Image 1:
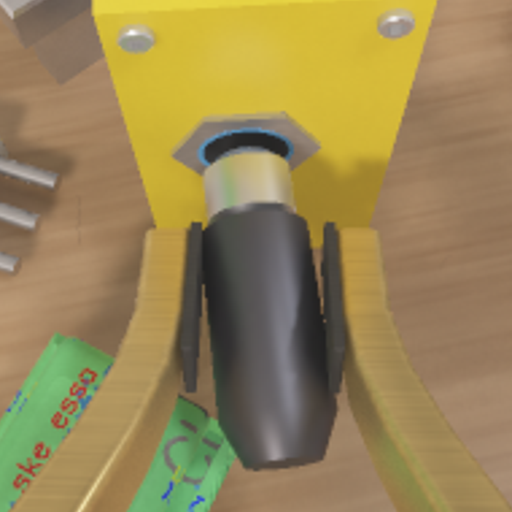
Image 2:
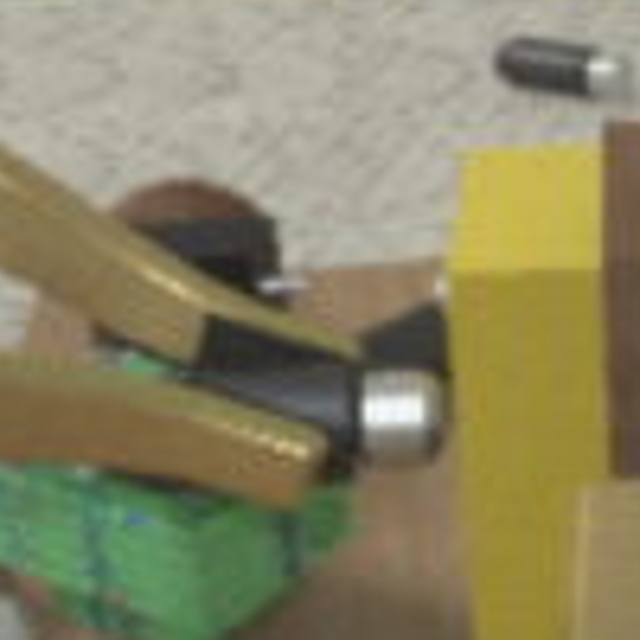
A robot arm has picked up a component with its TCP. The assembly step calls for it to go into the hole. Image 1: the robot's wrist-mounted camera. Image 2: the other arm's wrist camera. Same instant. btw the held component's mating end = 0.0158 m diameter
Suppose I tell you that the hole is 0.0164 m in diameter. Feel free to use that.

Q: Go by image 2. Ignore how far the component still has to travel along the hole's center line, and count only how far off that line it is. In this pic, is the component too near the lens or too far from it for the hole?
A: Too near
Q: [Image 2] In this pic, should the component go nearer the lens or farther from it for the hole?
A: Farther
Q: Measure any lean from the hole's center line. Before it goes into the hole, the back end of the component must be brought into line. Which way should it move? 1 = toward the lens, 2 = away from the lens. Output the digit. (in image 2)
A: 2
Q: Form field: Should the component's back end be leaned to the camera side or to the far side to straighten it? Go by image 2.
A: The back end should be leaned 3° to the far side.
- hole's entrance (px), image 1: (246, 152)
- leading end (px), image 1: (244, 161)
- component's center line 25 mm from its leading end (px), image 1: (261, 293)
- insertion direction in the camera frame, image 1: [-0.05, -0.90, 0.44]
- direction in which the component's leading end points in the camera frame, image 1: [-0.11, -0.89, 0.44]
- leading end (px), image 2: (441, 418)
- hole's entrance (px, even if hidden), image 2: (471, 446)
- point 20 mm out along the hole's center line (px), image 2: (347, 450)
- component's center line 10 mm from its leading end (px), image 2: (378, 422)
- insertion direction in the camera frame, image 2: [1.00, -0.03, 0.00]
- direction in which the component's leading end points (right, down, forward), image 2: [1.00, -0.06, 0.06]
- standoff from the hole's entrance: 5 mm
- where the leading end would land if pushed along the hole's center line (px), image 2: (469, 417)
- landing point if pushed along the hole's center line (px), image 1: (243, 139)
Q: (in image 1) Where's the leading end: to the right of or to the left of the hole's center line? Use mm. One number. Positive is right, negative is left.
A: 0
